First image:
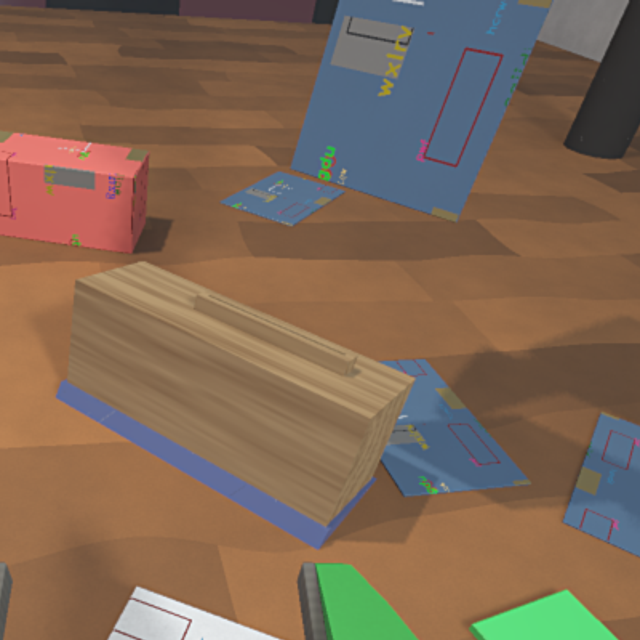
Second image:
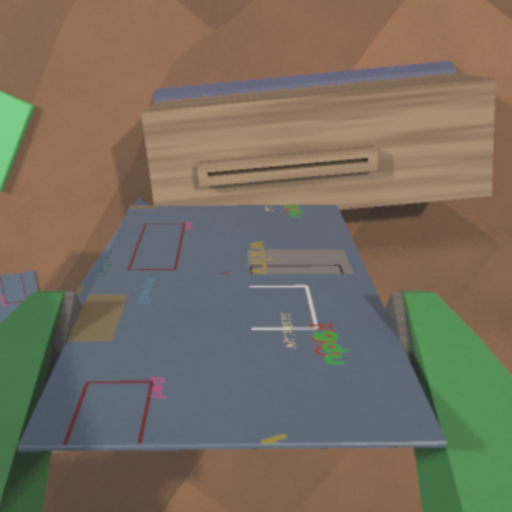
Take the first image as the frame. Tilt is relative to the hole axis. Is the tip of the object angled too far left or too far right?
Too far left
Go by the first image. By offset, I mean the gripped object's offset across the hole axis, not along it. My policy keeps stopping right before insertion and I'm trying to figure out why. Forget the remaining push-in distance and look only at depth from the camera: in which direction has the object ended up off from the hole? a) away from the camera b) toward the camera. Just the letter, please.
b
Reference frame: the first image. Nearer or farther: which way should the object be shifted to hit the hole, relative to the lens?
Farther
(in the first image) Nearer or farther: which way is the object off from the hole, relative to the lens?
Nearer
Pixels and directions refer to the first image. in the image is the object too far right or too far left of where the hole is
too far right
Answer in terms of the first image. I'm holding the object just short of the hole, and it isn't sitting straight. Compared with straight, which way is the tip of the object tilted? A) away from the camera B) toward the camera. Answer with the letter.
B
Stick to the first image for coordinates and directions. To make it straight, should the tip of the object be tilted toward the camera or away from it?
The tip should be tilted 5° away from the camera.
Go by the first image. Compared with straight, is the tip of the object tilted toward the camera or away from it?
The tip is tilted 5° toward the camera.
